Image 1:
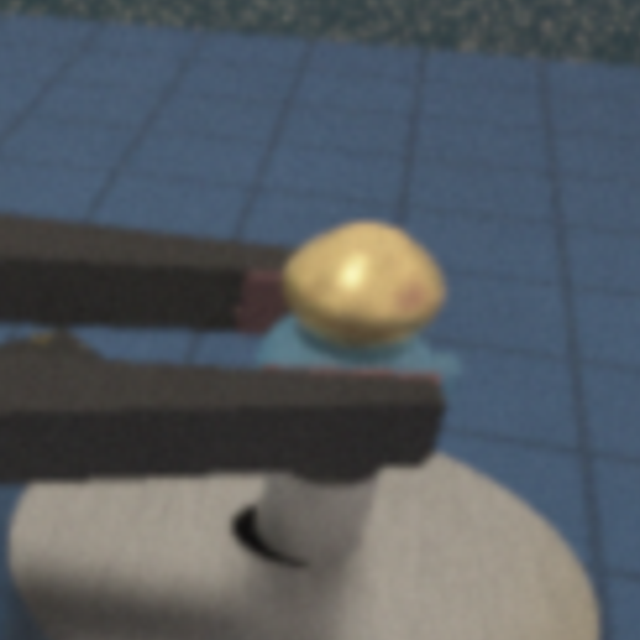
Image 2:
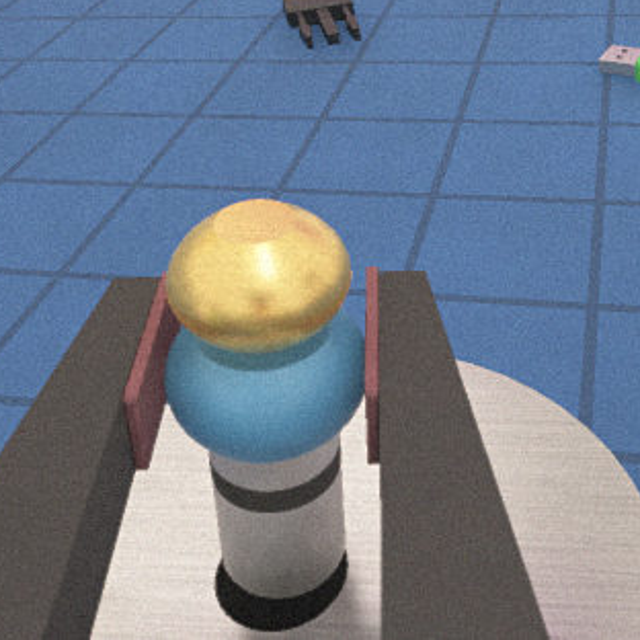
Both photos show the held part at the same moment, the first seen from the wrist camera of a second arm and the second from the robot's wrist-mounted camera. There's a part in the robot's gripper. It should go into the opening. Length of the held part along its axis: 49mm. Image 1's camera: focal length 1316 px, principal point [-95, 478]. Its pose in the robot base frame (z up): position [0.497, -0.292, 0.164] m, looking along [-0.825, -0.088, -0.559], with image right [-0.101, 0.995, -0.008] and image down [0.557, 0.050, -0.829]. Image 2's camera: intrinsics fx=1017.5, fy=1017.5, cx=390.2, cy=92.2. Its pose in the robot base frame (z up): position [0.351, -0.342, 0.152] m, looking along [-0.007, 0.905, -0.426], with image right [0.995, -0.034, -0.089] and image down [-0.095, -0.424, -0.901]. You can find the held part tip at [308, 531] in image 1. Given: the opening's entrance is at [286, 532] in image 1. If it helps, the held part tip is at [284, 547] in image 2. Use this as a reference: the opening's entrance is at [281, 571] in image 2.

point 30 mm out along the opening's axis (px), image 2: [245, 385]
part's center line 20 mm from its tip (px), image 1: [332, 424]
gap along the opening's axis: 0.6 mm
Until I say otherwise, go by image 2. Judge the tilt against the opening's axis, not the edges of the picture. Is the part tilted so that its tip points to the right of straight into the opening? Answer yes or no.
no
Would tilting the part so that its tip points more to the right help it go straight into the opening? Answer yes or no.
yes
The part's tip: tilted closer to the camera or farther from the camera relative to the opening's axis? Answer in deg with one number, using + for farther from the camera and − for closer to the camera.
1.2
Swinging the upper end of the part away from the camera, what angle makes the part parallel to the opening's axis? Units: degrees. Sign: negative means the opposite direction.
1.2
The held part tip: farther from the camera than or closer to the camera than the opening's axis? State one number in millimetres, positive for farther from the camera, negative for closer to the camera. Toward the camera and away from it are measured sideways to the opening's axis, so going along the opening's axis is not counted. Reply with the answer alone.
3.0
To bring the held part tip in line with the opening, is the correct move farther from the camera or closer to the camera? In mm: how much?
3.0 mm closer
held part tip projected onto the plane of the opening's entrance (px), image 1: [307, 534]
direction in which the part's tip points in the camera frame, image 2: [0.02, 0.90, 0.43]
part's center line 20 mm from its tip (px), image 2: [273, 428]
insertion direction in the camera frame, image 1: [0.01, 0.83, 0.56]
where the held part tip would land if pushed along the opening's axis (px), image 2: [284, 550]
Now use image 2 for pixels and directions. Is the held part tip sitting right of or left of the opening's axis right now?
right
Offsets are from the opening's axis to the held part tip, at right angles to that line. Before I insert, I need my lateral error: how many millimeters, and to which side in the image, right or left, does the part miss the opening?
0.9 mm, right
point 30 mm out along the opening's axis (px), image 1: [320, 360]
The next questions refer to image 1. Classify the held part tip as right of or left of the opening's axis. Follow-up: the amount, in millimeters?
3.0 mm right
